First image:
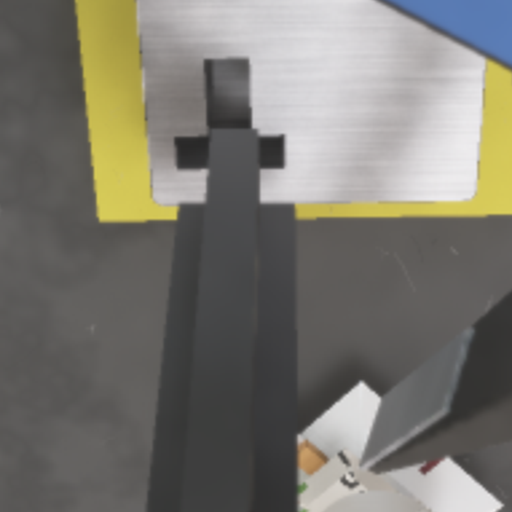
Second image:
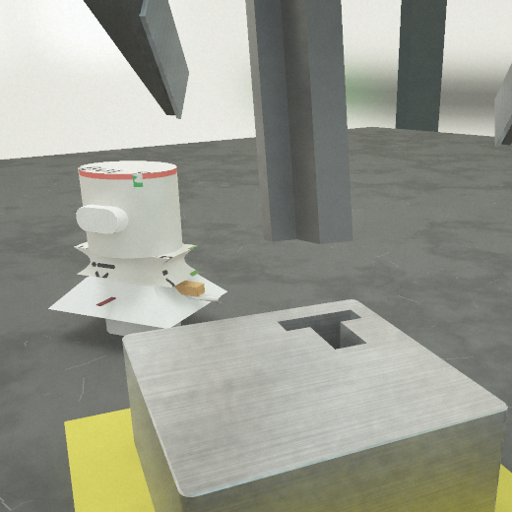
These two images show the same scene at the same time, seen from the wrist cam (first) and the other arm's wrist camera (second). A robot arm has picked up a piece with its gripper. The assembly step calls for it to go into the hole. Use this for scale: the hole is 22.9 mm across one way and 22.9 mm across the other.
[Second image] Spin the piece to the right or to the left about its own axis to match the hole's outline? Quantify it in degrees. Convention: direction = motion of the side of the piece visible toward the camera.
1 degree right

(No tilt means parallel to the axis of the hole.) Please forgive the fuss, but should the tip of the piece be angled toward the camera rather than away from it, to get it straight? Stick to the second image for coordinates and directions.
No

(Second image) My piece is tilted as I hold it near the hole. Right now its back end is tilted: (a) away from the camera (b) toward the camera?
a

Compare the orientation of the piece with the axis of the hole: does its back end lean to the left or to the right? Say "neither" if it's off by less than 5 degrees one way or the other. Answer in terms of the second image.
neither

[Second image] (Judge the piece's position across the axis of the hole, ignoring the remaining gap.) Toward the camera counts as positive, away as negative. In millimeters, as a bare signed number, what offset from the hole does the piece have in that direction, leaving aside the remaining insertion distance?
-3

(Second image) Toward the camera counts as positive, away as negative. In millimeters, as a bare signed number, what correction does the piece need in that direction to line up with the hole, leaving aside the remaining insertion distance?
3
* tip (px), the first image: (236, 182)
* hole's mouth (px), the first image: (229, 115)
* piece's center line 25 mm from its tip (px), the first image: (232, 257)
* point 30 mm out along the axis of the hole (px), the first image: (223, 170)
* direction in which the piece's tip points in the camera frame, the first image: [0.00, -0.71, 0.71]
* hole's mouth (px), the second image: (332, 330)
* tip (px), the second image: (318, 239)
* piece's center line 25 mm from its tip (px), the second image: (312, 140)
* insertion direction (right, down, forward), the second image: [-0.02, 0.94, 0.34]
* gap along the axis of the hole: 24 mm
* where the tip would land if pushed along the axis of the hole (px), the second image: (318, 325)
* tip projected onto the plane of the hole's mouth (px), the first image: (239, 136)

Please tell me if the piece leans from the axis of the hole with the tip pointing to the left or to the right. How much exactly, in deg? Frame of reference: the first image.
1 degree left
